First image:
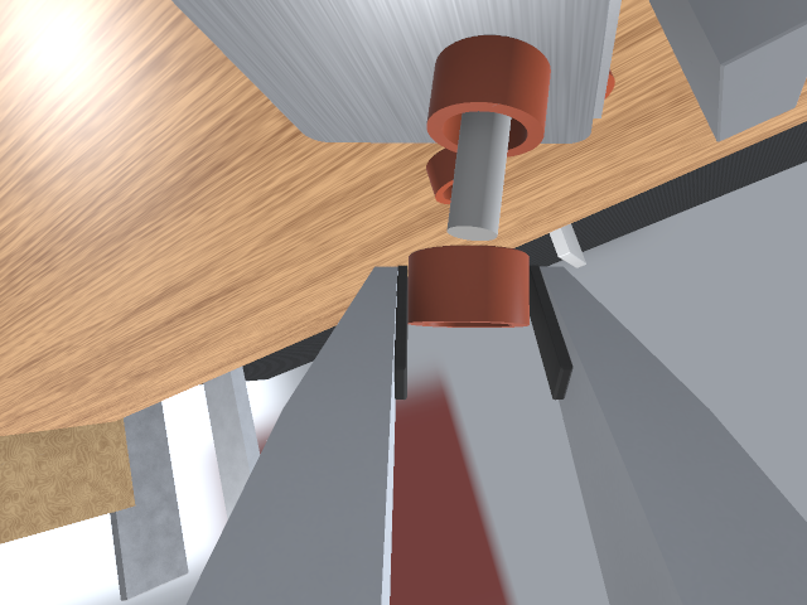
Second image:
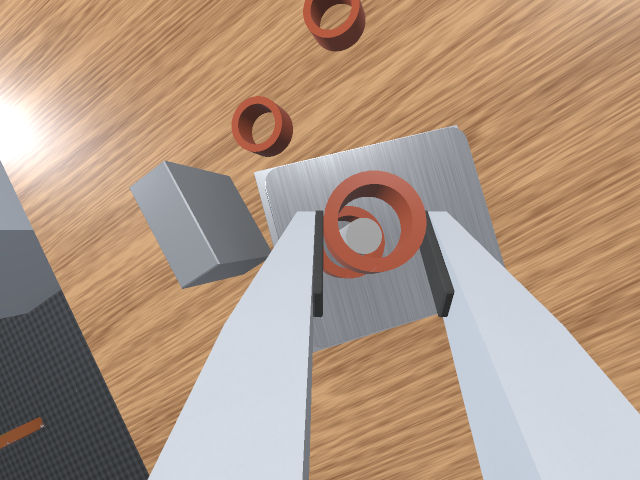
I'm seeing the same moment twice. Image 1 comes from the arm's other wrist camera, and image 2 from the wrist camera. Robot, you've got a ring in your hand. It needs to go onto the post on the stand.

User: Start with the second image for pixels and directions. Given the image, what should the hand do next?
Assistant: Tilt the ring's back end 7 degrees right, pivoting on its leading end. Then slide it straight on.
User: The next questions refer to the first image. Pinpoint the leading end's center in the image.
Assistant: (468, 257)
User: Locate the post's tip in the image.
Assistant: (472, 233)
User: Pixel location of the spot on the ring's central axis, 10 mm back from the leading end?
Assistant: (467, 298)
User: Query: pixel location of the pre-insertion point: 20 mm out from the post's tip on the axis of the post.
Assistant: (461, 316)
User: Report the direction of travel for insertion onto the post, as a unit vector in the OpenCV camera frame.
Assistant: [0.13, -0.98, 0.13]
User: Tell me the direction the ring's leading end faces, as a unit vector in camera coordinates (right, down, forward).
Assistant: [0.02, -0.99, 0.10]
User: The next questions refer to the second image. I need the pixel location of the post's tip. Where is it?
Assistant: (364, 235)
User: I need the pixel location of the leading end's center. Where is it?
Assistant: (368, 228)
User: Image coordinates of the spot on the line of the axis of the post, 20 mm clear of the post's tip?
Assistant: (379, 229)
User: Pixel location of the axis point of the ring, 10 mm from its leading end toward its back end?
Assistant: (372, 224)
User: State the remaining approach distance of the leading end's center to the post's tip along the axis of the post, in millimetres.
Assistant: 5.3 mm
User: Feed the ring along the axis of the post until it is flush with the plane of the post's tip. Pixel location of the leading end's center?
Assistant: (364, 230)
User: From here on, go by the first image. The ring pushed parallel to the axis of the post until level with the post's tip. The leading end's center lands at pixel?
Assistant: (470, 235)
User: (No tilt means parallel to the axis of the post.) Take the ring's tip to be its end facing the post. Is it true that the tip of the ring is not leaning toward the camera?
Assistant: No
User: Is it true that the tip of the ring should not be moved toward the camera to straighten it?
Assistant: Yes
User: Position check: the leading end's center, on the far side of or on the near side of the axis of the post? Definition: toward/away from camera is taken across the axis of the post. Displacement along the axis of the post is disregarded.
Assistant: Far side
